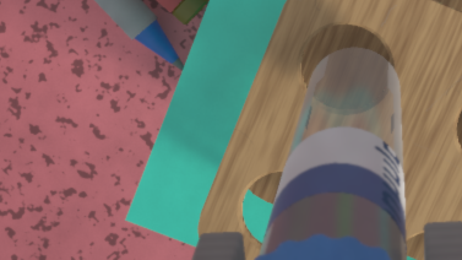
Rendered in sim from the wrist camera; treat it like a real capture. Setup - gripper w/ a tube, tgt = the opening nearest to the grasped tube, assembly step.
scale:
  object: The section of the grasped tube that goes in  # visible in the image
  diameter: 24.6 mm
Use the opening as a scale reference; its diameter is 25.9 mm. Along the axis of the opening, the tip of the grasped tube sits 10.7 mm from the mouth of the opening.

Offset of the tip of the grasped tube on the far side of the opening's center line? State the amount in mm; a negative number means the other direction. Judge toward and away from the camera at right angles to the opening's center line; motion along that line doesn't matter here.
0.5
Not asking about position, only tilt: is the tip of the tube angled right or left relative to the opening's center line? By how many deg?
Left, 3°
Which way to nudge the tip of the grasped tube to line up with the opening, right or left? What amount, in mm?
Left, 3.9 mm
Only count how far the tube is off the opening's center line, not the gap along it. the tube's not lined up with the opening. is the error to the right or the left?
to the right
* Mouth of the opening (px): [345, 68]
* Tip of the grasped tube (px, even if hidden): [354, 89]
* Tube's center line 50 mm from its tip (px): [341, 198]
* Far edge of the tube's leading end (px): [344, 127]
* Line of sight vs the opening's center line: 23°
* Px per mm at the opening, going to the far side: 3.3
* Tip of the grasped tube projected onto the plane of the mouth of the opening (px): [358, 73]
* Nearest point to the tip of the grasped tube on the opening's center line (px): [340, 84]
